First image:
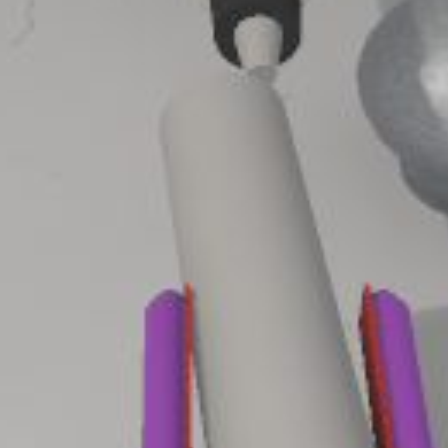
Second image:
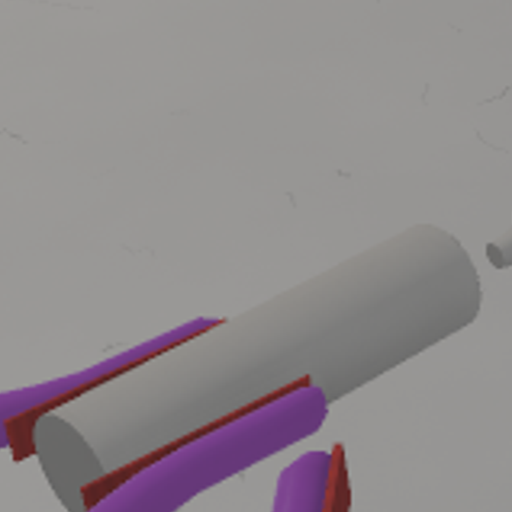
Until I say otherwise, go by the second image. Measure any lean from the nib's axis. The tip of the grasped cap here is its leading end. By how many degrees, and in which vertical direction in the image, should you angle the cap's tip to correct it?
3° down

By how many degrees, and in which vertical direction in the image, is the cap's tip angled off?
3° up

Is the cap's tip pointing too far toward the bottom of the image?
No

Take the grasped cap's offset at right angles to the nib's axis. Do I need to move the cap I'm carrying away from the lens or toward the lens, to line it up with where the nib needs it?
I need to move it toward the lens.

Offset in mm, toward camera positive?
-5.3 mm

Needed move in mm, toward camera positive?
5.3 mm

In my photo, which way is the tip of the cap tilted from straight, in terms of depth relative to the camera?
Away from the camera

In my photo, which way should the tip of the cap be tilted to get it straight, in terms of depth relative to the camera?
Toward the camera
